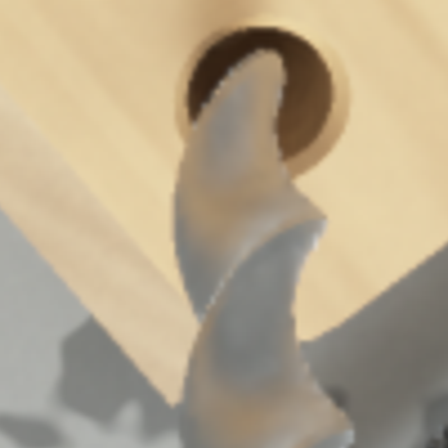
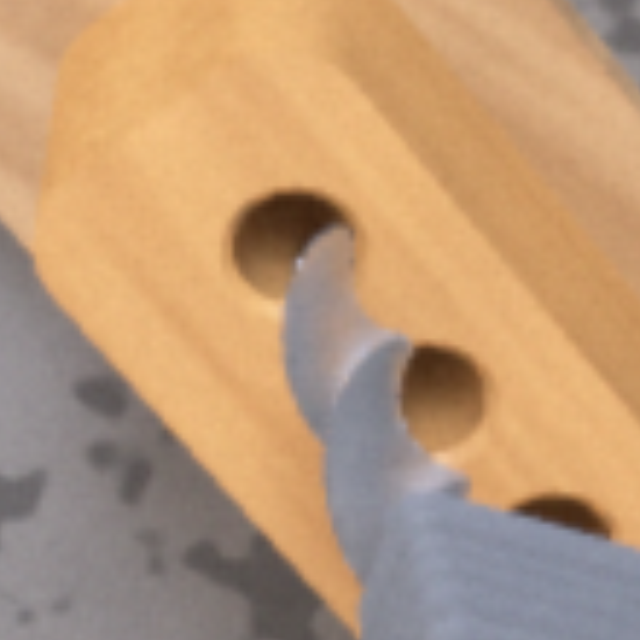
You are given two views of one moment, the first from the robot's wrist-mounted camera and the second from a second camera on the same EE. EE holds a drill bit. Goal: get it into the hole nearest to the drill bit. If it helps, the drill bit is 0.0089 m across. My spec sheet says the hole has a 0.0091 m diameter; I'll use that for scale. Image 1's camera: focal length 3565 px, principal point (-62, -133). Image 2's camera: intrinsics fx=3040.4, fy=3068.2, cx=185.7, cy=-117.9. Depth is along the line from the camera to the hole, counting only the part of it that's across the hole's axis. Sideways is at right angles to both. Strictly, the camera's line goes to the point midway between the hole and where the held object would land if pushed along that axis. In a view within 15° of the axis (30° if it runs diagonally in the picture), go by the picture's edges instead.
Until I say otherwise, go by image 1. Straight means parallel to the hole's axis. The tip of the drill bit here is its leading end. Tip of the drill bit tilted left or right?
Right

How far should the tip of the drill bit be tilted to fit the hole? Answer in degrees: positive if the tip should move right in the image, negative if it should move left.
-9°

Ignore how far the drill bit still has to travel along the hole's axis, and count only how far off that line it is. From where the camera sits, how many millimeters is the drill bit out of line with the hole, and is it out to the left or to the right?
1 mm, to the left

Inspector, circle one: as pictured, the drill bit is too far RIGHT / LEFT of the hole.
Left

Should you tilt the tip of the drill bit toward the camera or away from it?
away

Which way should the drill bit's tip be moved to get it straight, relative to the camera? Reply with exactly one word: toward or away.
away

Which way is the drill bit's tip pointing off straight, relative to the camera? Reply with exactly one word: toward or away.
toward

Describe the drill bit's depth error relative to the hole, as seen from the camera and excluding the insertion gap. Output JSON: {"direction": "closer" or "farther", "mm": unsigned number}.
{"direction": "closer", "mm": 1}
